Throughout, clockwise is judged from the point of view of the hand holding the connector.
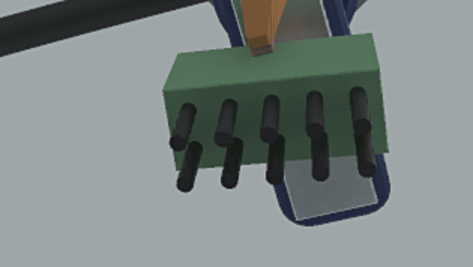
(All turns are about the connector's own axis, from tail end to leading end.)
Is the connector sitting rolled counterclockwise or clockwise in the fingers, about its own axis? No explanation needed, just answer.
Counterclockwise
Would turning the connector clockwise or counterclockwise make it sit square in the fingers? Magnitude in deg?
Clockwise, 8°
